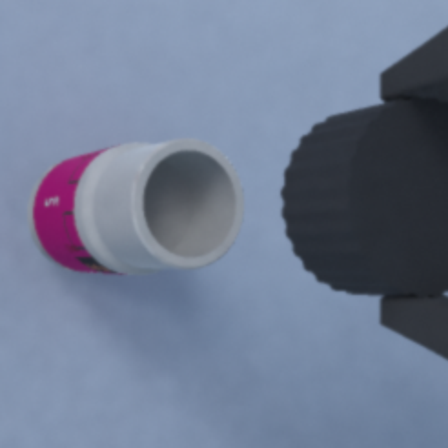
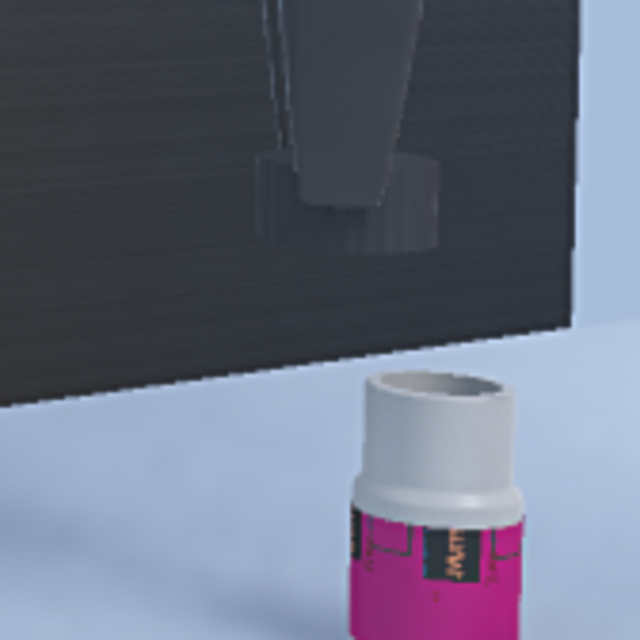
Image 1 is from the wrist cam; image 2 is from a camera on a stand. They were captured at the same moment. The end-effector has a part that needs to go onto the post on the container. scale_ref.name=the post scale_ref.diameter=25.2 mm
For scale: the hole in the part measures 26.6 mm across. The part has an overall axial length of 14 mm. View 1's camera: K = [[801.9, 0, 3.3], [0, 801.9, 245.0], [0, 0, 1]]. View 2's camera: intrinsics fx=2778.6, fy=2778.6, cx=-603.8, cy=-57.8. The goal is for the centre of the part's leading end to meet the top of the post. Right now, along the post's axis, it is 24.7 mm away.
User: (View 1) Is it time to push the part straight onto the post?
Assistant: Not yet. Shift the part 2.5 mm toward the top of the picture and 16.2 mm to the near side. Then guide it straight on.
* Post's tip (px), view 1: (190, 203)
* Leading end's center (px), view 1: (355, 203)
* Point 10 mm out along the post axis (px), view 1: (221, 200)
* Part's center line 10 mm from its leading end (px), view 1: (403, 198)
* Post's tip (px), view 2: (439, 383)
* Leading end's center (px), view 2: (345, 239)
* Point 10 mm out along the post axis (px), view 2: (441, 327)
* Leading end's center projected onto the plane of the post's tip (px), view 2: (341, 377)
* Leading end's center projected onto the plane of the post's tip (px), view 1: (262, 210)
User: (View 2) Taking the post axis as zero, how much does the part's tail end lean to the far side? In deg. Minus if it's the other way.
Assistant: -0.7
